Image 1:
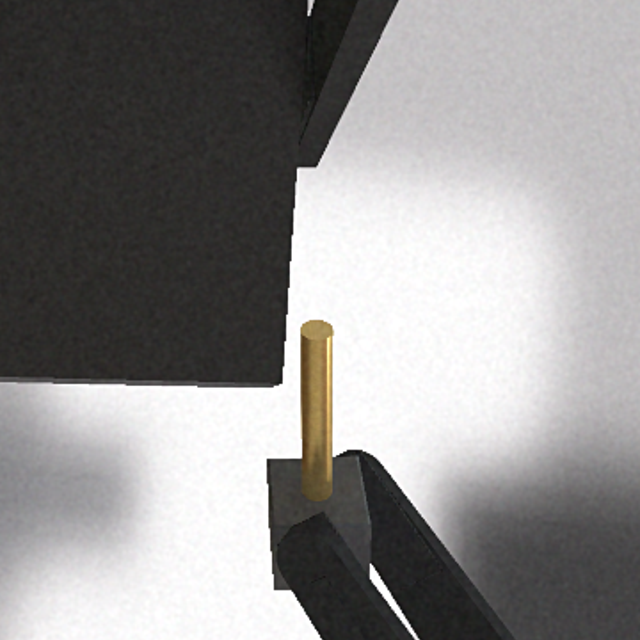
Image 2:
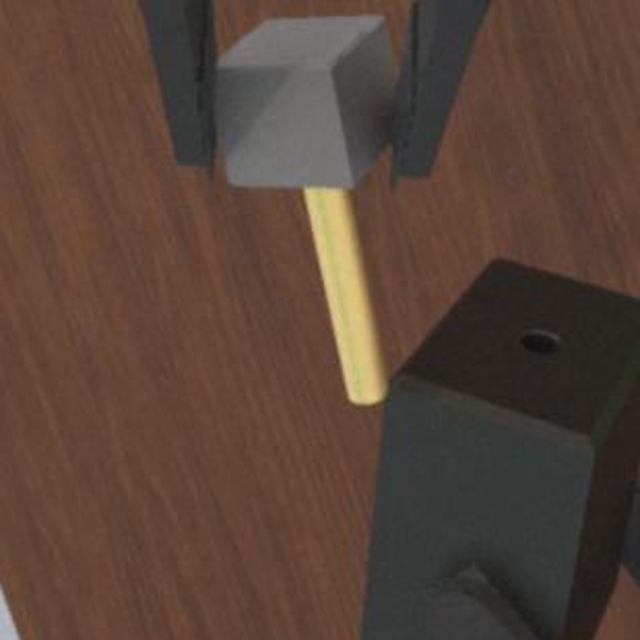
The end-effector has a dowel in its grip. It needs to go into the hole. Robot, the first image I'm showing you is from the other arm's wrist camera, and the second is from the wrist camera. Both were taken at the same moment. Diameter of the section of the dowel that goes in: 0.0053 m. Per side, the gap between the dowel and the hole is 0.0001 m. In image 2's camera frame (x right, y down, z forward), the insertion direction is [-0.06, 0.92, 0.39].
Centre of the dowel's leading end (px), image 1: [316, 329]
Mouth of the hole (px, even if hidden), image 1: [131, 345]
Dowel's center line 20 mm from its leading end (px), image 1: [316, 426]
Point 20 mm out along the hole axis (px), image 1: [127, 469]
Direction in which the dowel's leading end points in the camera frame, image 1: [-0.06, -0.89, -0.45]
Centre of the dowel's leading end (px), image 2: [368, 391]
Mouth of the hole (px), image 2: [540, 341]
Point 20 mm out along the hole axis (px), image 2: [559, 220]
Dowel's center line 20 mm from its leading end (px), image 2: [340, 259]
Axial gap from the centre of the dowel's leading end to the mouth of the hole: 3.1 mm
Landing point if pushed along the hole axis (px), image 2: [366, 411]
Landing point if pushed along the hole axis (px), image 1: [318, 311]

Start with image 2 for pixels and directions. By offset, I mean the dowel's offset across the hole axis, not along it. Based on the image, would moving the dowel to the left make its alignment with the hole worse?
Yes

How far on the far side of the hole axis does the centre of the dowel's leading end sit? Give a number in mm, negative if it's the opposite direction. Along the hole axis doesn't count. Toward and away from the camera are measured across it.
-23.7

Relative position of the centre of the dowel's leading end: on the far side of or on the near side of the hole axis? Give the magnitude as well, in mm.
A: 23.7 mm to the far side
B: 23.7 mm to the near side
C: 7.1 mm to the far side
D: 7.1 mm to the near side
B

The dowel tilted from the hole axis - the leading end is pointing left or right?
Right

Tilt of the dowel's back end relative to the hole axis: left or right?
Left

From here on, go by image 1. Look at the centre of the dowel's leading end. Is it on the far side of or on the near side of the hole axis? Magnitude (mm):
17.2 mm to the far side

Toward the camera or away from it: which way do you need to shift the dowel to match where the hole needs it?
Toward
